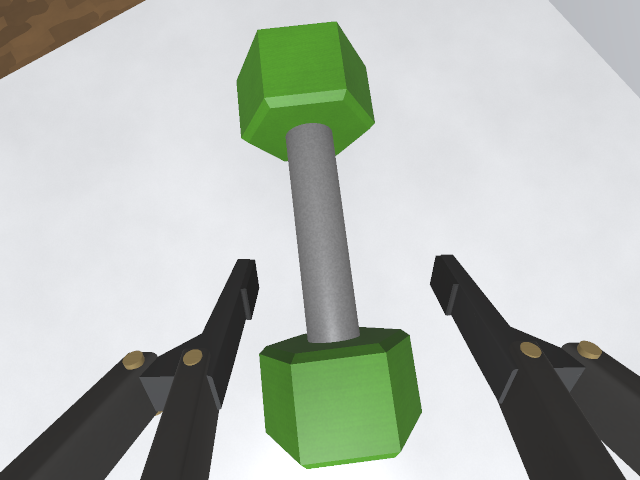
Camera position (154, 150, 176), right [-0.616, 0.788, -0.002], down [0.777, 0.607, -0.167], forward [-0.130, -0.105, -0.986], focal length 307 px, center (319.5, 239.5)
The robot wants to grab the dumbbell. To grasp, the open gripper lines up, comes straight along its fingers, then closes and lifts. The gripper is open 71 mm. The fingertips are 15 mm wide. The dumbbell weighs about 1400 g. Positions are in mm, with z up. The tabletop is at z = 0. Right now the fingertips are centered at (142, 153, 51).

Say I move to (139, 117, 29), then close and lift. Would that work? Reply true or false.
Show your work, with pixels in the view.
Open fingertips: (214, 228) and (359, 224)
Their height above the table: 29 mm
Way in: clear.
The fingers overlap it by 23 mm from their tips.
Width at the pads: 23 mm
Once gripped, the pads press on it head-on.
Weight: about 1400 g
Center of mass: (320, 231)
The pads can hold that.
Answer: true

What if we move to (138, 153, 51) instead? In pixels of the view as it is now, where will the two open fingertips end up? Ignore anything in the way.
(263, 266) and (437, 262)
